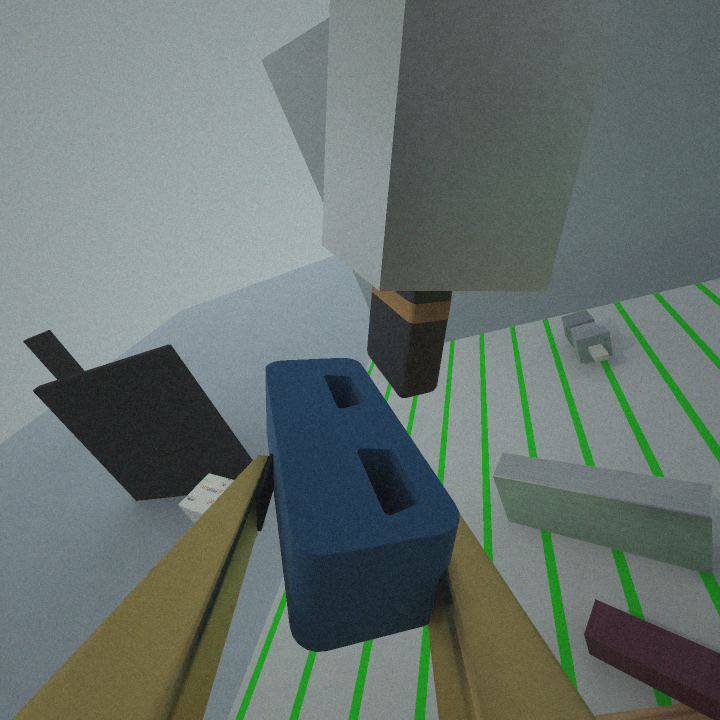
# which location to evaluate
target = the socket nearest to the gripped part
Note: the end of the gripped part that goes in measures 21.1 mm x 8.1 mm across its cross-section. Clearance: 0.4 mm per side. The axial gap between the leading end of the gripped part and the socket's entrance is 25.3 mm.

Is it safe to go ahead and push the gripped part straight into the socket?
Yes. It's lined up and straight, so guide it straight in.
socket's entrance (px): (387, 476)
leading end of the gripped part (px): (400, 372)
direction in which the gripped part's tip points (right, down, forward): [-0.07, 0.92, 0.38]
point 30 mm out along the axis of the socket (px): (403, 350)
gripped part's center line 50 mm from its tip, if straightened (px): (436, 68)
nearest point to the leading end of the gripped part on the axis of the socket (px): (400, 372)
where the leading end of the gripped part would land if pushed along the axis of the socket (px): (387, 476)
